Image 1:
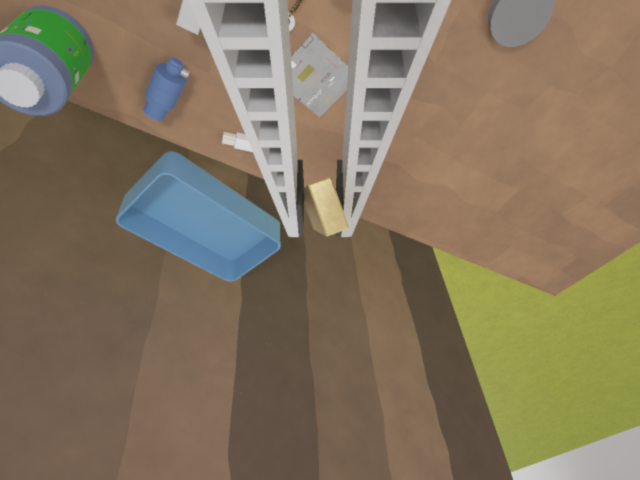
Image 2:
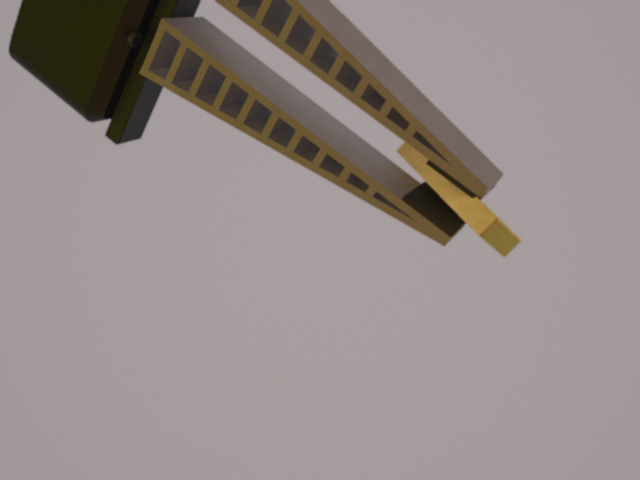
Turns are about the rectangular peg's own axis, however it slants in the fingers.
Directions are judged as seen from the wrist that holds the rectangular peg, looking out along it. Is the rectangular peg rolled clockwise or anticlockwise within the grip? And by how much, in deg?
20° anticlockwise
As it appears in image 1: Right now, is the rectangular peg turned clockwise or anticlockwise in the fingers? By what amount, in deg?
20° anticlockwise
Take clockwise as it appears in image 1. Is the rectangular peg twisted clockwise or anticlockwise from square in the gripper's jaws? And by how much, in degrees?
20° anticlockwise
